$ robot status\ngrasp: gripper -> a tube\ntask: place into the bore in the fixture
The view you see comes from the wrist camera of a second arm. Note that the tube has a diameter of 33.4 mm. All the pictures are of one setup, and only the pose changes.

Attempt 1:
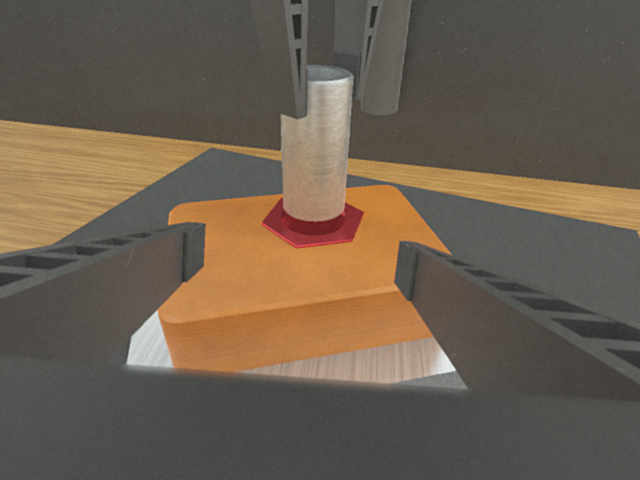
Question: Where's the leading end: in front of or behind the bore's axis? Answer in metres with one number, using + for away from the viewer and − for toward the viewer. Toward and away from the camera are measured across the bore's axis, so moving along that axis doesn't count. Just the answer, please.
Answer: 0.000
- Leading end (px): [314, 204]
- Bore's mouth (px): [313, 216]
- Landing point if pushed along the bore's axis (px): [313, 217]

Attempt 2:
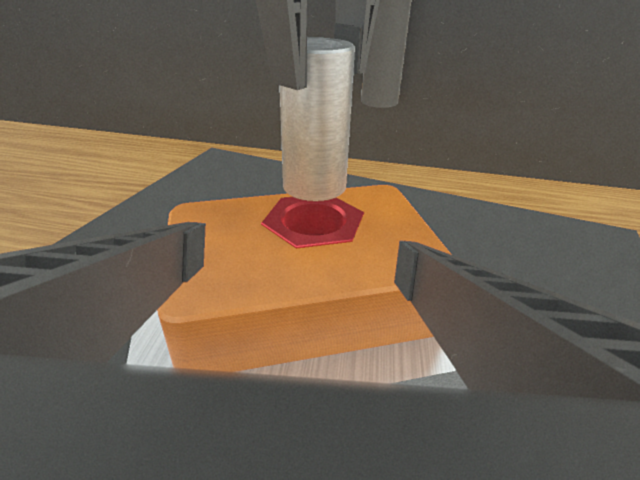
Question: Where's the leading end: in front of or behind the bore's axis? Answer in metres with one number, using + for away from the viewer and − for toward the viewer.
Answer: 0.000
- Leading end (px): [314, 185]
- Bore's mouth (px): [313, 216]
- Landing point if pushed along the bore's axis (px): [314, 216]

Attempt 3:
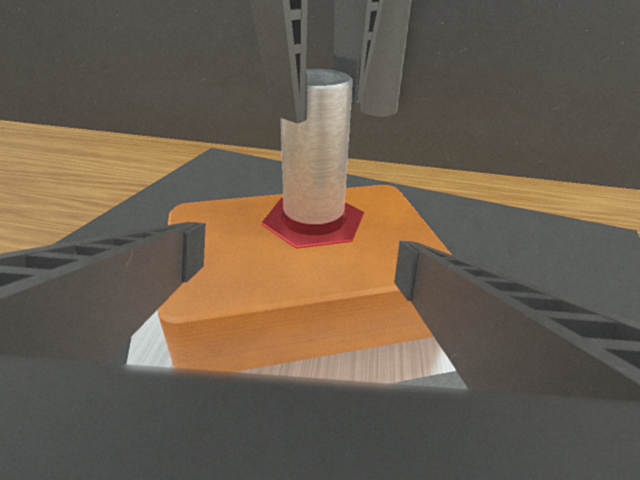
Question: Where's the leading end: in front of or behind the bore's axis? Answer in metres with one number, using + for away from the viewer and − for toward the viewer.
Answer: 0.000
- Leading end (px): [314, 207]
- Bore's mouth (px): [313, 216]
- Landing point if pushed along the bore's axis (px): [313, 216]

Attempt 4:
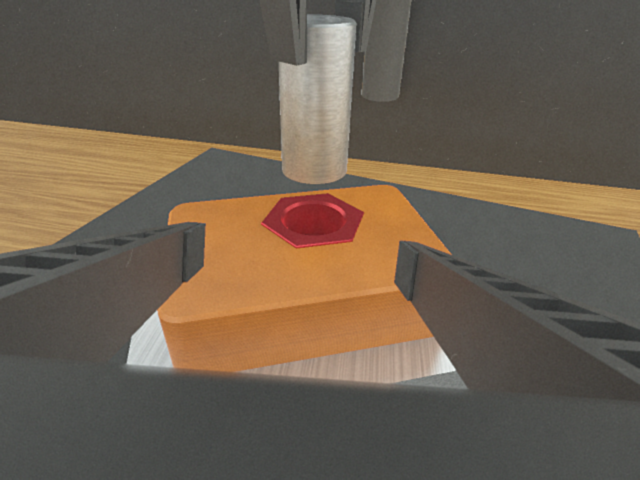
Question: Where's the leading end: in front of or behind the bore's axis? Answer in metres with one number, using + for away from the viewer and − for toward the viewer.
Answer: 0.000
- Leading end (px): [314, 169]
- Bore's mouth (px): [313, 216]
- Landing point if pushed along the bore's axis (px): [313, 216]

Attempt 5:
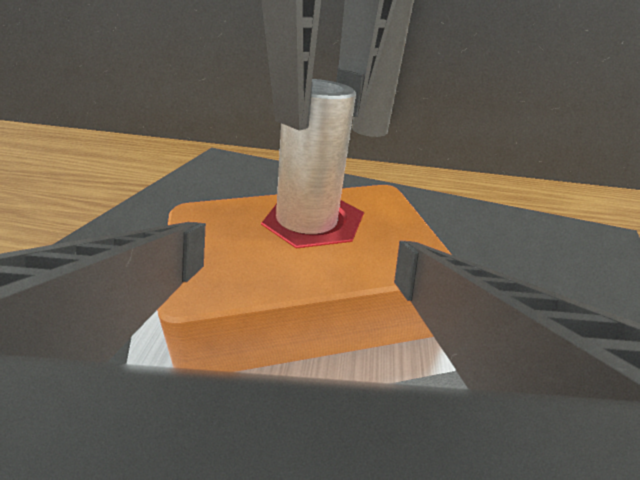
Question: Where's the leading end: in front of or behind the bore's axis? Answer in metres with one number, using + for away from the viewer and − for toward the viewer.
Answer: -0.004
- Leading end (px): [306, 217]
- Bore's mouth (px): [313, 216]
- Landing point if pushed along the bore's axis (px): [306, 220]
